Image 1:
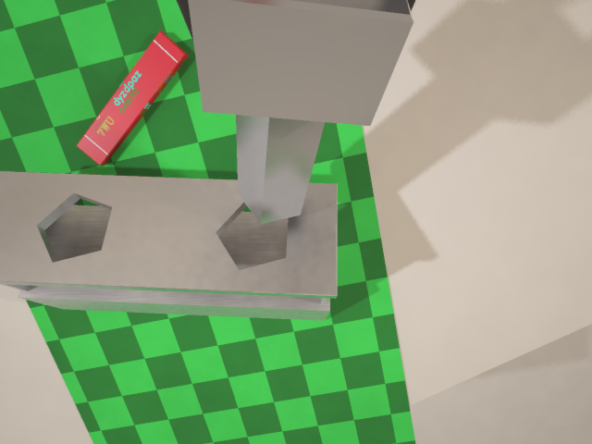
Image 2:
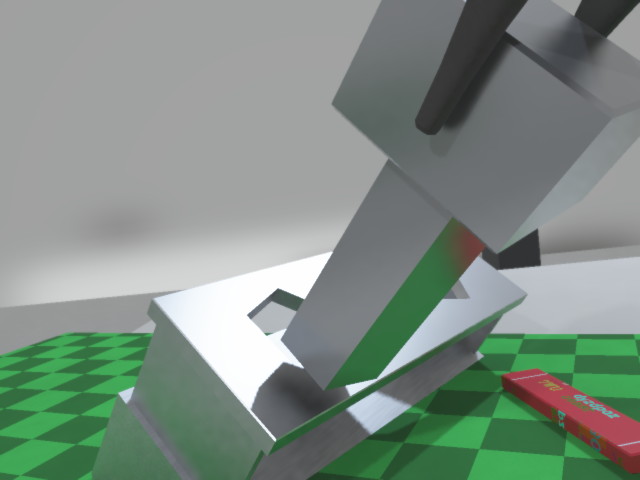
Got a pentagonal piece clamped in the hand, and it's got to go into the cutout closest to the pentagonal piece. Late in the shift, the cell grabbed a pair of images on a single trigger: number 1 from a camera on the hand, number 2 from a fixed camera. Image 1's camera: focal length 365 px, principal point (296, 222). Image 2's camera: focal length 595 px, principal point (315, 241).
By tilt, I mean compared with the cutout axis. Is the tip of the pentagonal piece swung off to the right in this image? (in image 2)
No.

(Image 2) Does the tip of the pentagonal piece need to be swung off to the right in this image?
Yes.

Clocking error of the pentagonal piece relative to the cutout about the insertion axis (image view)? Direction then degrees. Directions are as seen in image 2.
CCW 2.5 deg

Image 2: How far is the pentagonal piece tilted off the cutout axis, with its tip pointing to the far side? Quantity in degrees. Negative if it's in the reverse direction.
+9.4

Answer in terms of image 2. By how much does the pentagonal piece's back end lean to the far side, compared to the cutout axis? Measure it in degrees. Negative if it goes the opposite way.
-9.4

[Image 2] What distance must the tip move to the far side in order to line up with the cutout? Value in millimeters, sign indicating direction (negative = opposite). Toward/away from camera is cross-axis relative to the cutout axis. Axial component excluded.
+15.0
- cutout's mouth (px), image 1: (255, 234)
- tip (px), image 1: (272, 196)
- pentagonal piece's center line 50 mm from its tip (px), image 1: (281, 125)
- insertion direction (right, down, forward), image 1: [0.00, 0.38, 0.93]
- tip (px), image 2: (331, 346)
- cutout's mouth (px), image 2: (301, 326)
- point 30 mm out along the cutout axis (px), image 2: (335, 258)
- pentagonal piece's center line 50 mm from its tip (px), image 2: (407, 236)
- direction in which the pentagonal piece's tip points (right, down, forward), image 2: [-0.39, 0.69, 0.61]
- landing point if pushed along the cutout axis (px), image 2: (319, 367)
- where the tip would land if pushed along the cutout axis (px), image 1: (273, 204)

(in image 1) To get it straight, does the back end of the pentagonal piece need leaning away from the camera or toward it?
Toward the camera

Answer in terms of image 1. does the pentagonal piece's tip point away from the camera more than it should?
no

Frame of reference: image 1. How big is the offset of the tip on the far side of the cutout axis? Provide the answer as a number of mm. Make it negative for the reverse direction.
+14.4
